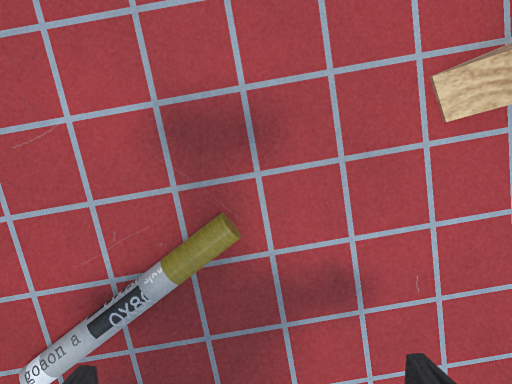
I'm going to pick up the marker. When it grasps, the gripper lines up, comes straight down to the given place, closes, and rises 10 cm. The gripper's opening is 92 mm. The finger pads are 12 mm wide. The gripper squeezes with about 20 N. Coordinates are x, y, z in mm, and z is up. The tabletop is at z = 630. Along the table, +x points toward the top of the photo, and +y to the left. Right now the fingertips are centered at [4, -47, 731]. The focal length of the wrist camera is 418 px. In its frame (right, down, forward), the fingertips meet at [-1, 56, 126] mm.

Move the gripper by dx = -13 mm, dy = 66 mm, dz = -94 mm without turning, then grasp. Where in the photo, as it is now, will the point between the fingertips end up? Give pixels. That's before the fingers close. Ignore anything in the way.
[122, 283]

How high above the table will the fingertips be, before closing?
7 mm

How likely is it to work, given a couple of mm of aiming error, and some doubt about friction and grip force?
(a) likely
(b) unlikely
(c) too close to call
c
